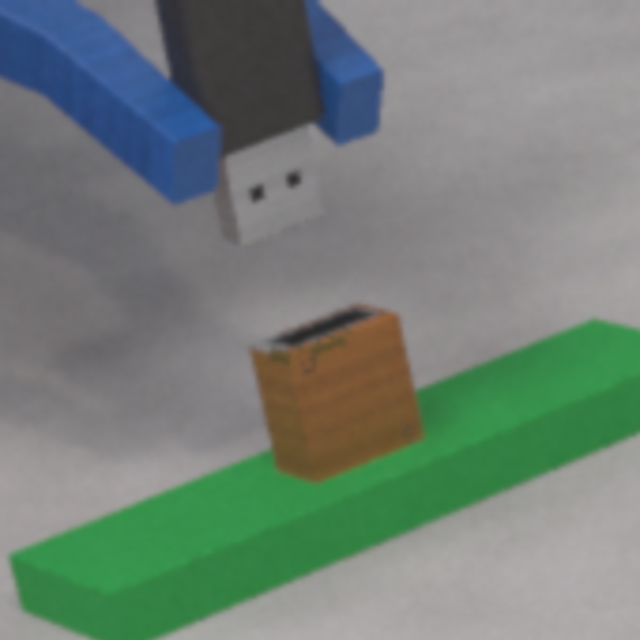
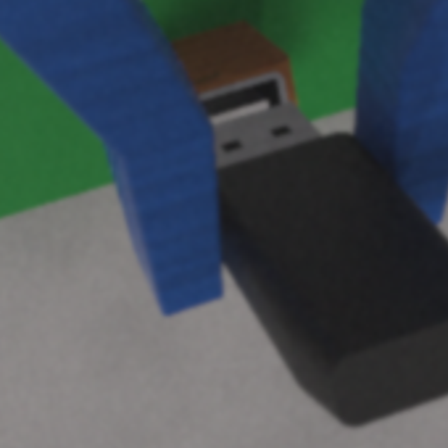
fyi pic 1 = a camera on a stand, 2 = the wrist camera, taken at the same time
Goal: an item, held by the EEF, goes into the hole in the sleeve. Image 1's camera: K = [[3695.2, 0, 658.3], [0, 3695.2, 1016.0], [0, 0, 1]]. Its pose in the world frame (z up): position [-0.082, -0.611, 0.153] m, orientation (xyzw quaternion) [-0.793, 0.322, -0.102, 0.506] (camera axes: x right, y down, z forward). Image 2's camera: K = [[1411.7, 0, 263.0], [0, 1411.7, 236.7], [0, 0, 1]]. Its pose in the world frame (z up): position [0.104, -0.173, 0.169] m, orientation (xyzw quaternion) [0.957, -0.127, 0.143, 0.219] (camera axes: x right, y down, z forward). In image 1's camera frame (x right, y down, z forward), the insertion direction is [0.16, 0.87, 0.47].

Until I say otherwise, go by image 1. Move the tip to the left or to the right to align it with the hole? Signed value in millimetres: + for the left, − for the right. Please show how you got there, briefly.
Tip at (273, 227), hole at (323, 327)
Gap along the axis ≈ 12.9 mm
Pushed straight in, it lands at (296, 331)
Its miss has a component of 27.5 px to the left
Scale that way ≈ 8.27 px/mm
Offset = 27.5 / 8.27 = 3.3 mm
Answer: -3.3
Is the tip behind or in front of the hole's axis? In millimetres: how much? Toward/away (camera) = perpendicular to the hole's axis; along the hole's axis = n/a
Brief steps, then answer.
Image 1: tip at (273, 227), hole at (323, 327)
Image 2: tip at (242, 134), hole at (230, 112)
Let g be the gap along the axis, d the offset away from image 1's camera, and s the offset to the right in image 1
s ≈ -3.3 mm
In image 1 it looks 12.7 mm out along the axis: 0.96 g + 0.28 d = 12.7
In image 2 it looks 0.7 mm across the axis (down is positive): -0.87 d - 0.49 s = 0.7
Solving: g = 12.9 mm, d = 1.1 mm
Answer: Behind, 1.1 mm
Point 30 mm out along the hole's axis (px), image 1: (270, 83)
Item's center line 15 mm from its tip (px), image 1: (250, 107)
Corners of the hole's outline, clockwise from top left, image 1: (270, 341), (353, 309), (376, 314), (292, 347)
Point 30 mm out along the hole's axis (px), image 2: (327, 209)
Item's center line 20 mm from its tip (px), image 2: (309, 223)
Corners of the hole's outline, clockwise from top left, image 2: (174, 108), (276, 77), (284, 116), (183, 147)
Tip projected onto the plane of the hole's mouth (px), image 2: (206, 98)
